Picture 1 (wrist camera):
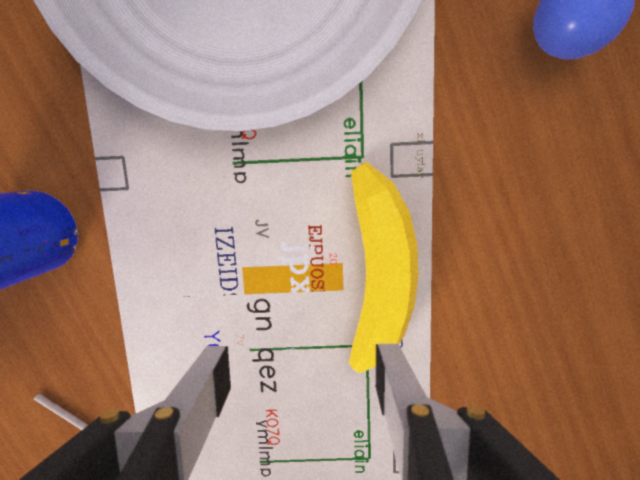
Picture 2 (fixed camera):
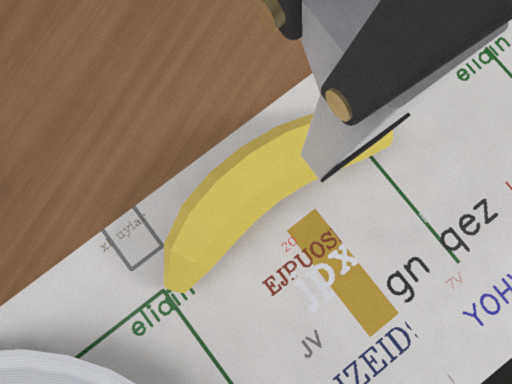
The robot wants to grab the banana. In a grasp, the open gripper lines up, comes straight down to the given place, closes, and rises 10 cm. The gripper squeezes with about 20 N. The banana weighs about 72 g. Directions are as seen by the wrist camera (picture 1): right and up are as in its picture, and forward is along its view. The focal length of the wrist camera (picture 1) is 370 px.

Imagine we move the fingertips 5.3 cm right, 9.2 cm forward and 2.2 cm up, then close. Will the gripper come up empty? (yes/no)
no
